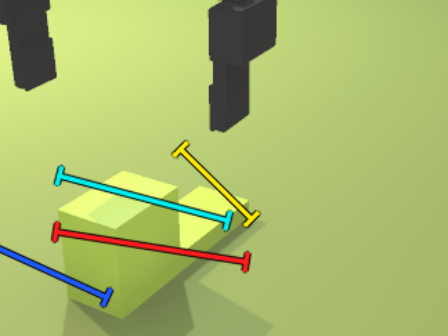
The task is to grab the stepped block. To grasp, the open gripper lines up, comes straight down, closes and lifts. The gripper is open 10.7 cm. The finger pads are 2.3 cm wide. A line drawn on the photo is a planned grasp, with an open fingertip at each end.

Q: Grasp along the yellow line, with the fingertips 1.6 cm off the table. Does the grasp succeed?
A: No
